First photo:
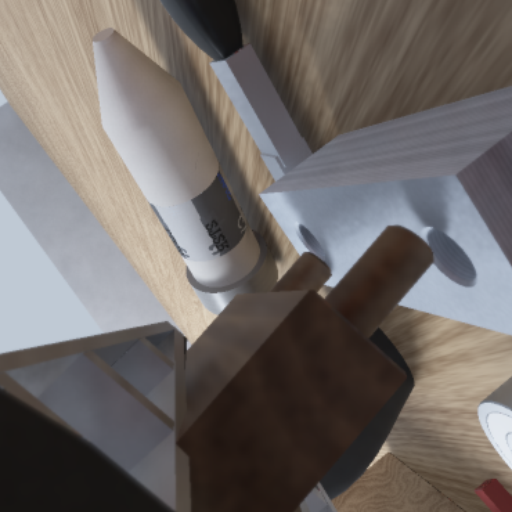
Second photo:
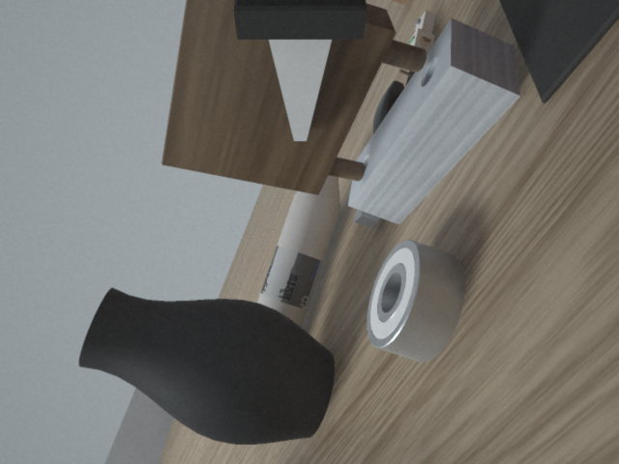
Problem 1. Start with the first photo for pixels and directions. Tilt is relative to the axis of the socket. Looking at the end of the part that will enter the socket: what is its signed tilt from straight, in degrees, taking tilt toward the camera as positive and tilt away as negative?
3.7°
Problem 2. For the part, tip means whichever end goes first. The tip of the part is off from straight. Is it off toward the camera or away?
toward
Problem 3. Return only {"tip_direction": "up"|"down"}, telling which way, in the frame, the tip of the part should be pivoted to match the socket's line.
{"tip_direction": "down"}
